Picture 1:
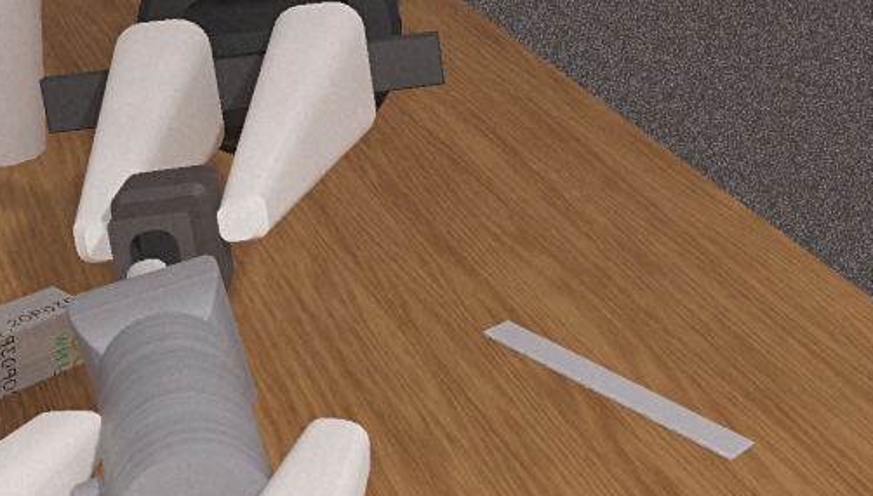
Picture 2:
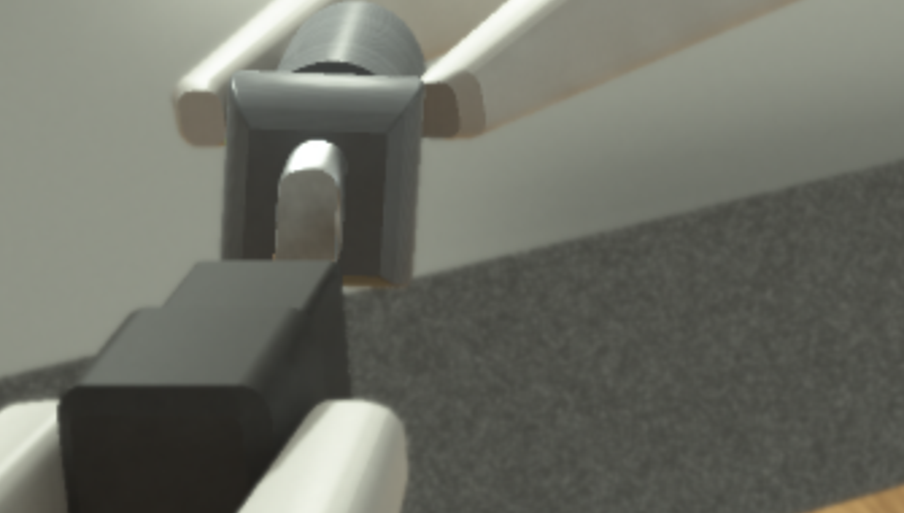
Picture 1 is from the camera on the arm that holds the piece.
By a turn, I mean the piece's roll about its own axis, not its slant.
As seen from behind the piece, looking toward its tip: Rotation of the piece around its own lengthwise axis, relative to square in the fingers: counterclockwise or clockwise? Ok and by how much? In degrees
counterclockwise, 10.8°
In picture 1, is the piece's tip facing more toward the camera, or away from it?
away
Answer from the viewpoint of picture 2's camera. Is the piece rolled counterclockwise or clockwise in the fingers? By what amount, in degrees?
clockwise, 10.8°
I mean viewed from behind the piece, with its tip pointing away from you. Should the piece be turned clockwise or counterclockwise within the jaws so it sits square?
clockwise
